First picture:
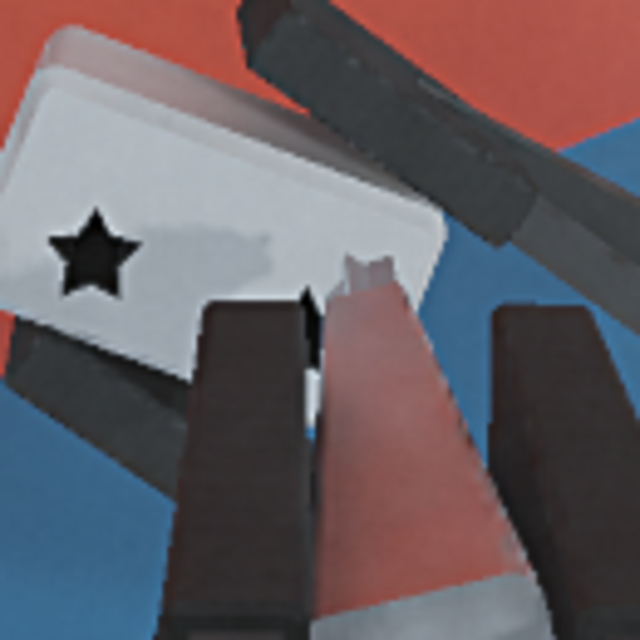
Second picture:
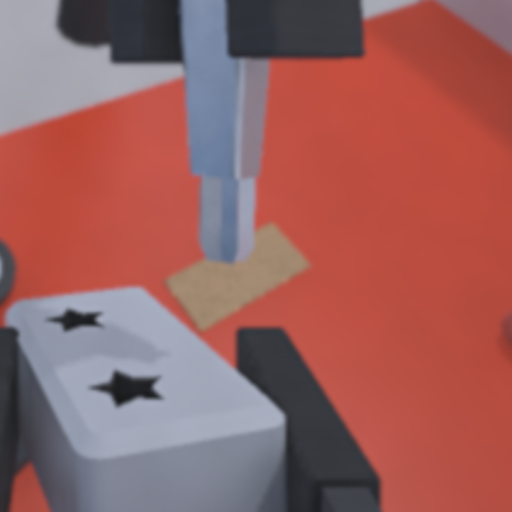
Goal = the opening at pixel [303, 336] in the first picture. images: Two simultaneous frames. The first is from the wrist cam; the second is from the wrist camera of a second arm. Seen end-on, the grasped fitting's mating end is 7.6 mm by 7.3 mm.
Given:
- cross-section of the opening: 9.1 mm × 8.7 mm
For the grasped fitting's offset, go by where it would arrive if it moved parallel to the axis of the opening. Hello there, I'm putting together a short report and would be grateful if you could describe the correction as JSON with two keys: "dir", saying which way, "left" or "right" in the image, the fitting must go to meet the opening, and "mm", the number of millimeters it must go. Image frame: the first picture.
{"dir": "left", "mm": 6.8}
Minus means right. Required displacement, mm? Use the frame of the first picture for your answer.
6.8 mm
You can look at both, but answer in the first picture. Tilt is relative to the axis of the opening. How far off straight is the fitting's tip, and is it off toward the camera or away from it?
5°, away from the camera
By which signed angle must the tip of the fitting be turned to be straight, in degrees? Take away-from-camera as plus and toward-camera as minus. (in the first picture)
-5°
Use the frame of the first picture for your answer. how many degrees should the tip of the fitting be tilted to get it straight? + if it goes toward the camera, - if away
+5°
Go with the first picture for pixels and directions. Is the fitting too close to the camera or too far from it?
Too close
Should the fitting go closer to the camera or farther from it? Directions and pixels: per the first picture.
Farther
